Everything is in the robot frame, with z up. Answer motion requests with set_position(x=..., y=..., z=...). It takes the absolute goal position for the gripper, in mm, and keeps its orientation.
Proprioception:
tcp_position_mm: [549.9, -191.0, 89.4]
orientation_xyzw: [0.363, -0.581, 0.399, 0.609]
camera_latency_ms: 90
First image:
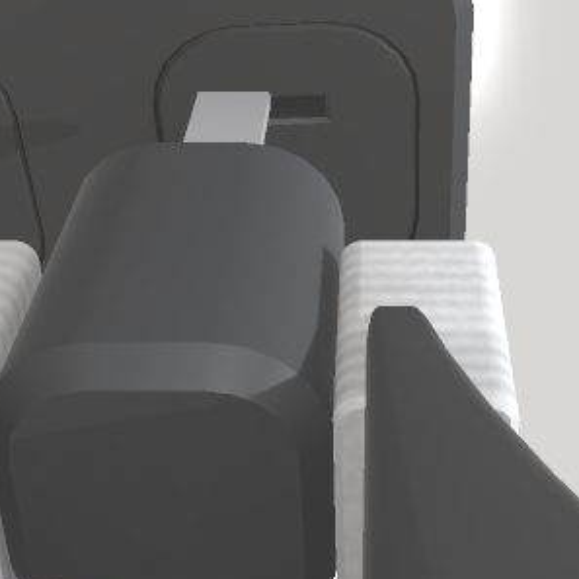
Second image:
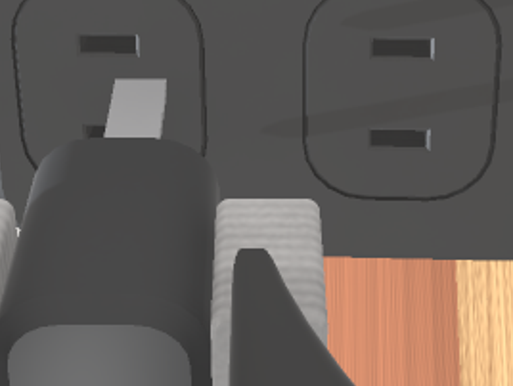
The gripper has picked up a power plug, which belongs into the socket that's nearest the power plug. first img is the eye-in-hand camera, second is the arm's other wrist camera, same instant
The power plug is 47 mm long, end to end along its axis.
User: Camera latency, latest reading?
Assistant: 90 ms
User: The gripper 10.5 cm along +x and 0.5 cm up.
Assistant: set_position(x=654.9, y=-191.0, z=94.4)
